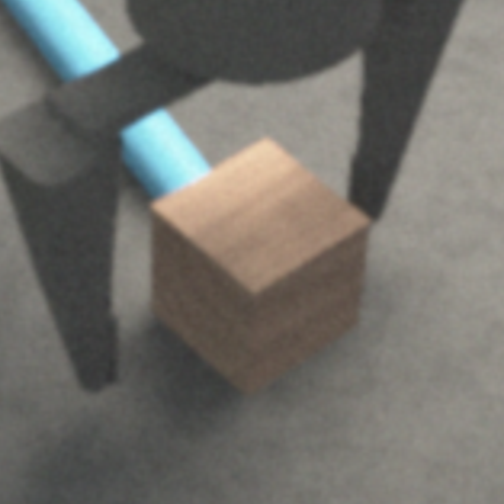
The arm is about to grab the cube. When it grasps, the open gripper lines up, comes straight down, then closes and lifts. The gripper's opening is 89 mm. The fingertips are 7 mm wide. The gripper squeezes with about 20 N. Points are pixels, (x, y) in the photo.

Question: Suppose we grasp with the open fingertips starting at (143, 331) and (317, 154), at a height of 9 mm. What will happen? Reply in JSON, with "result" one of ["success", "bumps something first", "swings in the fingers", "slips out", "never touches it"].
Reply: {"result": "slips out"}
